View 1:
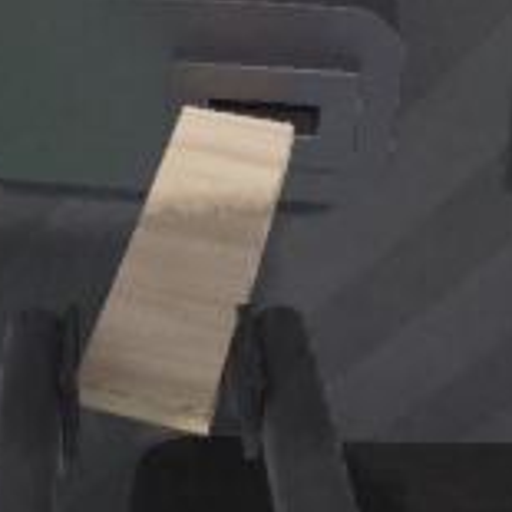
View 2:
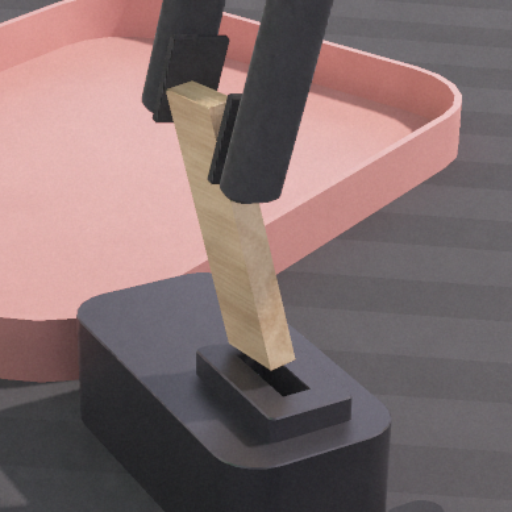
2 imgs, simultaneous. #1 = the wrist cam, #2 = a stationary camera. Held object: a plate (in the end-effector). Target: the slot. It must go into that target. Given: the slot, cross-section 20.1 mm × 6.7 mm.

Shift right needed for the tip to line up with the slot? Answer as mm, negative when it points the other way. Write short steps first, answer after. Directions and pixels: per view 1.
Tip at (238, 127), slot at (262, 118)
Gap along the axis ≈ 2.9 mm
Pushed straight in, it lands at (239, 118)
Its miss has a component of 23.7 px left
Scale that way ≈ 5.52 px/mm
Offset = 23.7 / 5.52 = 4.3 mm
=> 4.3

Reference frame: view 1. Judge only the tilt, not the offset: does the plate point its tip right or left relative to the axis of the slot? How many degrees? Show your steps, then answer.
Tip at (238, 127)
50 mm back along its center line: (161, 349)
If it were straight, that would be at (218, 319)
The difference has a component of 55.7 px left
At about 6.92 px/mm, that's 55.7 / 6.92 = 8.0 mm
Its tail end leans asin(8.0 / 50) = 9° that way, so its tip points right
=> 9 degrees right

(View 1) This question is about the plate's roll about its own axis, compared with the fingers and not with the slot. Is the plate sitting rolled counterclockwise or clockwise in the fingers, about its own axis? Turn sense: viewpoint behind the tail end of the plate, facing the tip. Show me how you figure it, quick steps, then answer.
Across its tip, its midline runs from (185, 118) to (292, 137)
Square in the fingers, that would run from (185, 116) to (292, 139)
So it's rolled about 3° counterclockwise
=> Counterclockwise

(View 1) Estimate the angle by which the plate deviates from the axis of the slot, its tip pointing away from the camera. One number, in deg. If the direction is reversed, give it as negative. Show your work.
Tip at (238, 127)
50 mm back along its center line: (161, 349)
If it were straight, that would be at (218, 319)
The difference has a component of 41.4 px farther from the camera
At about 4.93 px/mm, that's 41.4 / 4.93 = 8.4 mm
Its tail end leans asin(8.4 / 50) = 10° that way, so its tip points closer to the camera
=> -10

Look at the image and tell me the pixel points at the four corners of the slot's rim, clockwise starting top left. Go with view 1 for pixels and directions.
(208, 99), (320, 106), (316, 137), (206, 130)

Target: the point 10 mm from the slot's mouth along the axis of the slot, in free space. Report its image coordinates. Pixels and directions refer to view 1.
(261, 149)

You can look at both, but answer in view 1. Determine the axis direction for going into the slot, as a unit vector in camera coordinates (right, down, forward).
[0.15, -0.52, 0.84]

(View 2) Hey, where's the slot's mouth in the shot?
(273, 371)

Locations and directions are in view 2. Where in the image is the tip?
(261, 352)

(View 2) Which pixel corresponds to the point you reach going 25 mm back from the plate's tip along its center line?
(237, 250)

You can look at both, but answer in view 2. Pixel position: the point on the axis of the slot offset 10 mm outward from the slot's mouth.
(274, 332)

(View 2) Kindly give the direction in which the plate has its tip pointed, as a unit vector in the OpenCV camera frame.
[0.15, 0.86, 0.48]

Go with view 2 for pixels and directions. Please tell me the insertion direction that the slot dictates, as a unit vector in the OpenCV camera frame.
[-0.08, 0.85, 0.52]

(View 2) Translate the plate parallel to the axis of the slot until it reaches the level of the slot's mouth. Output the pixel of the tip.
(261, 363)
